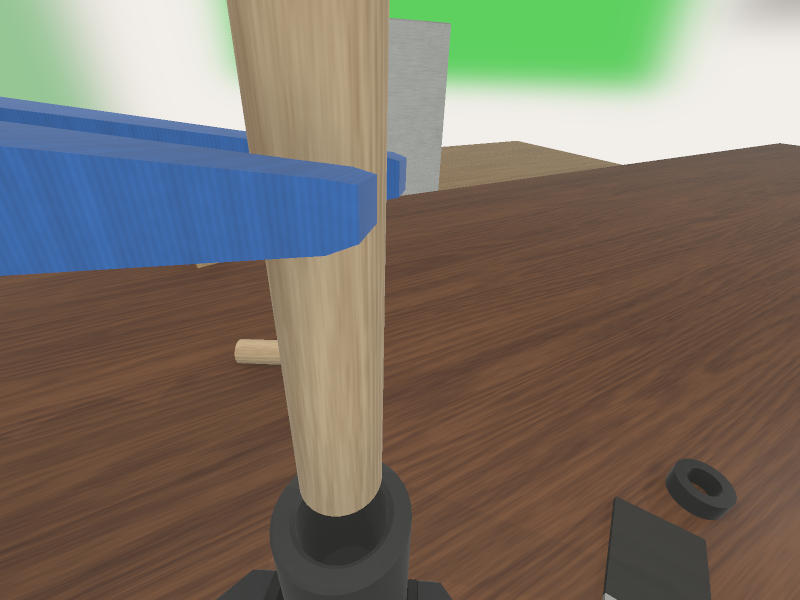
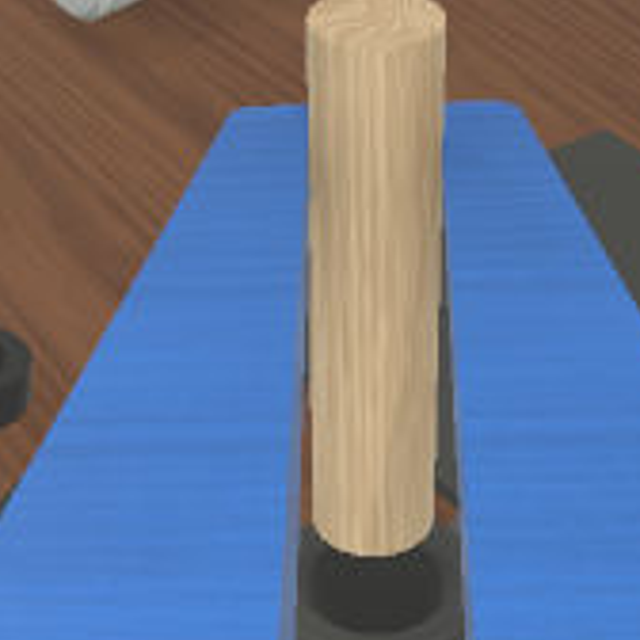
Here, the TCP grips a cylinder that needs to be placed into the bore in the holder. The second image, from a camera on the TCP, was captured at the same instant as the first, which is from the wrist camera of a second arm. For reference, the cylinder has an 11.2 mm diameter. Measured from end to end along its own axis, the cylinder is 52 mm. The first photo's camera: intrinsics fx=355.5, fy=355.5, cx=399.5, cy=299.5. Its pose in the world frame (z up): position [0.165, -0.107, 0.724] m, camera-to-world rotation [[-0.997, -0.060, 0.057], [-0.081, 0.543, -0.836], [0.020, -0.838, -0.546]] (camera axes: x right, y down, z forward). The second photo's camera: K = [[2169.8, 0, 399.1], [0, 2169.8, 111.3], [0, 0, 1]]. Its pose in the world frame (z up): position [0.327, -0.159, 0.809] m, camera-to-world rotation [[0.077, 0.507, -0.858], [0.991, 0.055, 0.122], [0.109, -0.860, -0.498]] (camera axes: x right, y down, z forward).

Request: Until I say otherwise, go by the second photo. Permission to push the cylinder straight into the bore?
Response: Yes. It's lined up and straight, so guide it straight in.
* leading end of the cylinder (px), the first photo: [341, 475]
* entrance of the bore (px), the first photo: [342, 510]
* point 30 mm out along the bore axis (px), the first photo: [328, 340]
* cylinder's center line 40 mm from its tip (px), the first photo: [321, 169]
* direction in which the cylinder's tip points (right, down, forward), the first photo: [-0.03, 0.89, 0.46]
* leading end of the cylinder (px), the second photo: [373, 515]
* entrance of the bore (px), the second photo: [375, 577]
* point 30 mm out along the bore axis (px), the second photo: [377, 318]
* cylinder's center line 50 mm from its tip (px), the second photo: [376, 38]
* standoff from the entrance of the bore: 7 mm
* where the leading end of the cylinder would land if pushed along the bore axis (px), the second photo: [372, 576]
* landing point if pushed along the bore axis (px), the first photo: [343, 509]
